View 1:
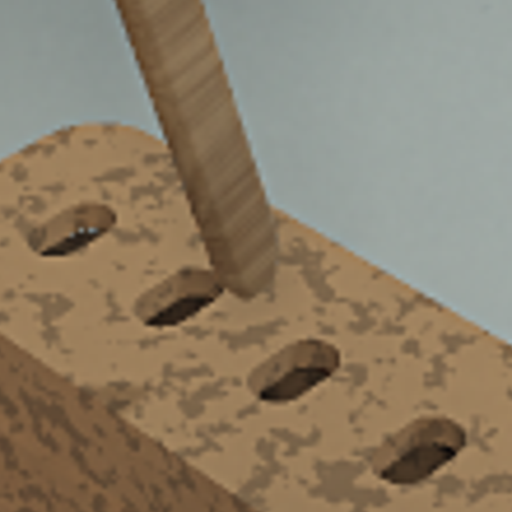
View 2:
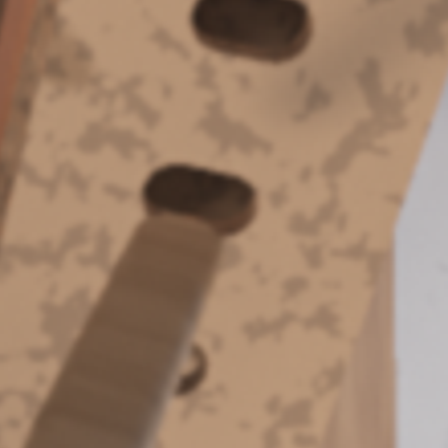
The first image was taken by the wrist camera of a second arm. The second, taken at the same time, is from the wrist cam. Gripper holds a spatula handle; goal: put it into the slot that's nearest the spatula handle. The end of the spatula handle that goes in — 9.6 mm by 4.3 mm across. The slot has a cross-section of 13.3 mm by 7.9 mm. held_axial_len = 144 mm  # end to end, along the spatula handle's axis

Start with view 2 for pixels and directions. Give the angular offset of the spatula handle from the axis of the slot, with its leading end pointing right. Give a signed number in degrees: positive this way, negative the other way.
11

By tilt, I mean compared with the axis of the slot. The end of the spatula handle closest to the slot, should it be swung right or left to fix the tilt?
It should be swung left.

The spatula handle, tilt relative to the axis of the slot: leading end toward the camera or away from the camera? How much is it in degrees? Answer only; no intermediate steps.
Away, 7 degrees

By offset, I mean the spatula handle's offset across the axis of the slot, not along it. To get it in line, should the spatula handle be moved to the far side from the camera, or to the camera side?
To the far side from the camera, 3.5 mm.

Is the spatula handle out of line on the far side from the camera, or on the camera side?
On the camera side, 3.5 mm.
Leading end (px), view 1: (256, 283)
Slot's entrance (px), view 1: (293, 370)
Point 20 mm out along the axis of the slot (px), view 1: (288, 245)
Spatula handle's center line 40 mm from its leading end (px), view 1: (171, 37)
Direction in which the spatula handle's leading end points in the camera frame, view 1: [0.19, 0.65, 0.74]
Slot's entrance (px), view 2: (199, 200)
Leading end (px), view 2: (185, 230)
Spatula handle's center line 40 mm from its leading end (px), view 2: (116, 384)
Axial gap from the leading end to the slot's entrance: 14.7 mm
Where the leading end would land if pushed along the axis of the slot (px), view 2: (177, 174)
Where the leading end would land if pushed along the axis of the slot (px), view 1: (261, 374)
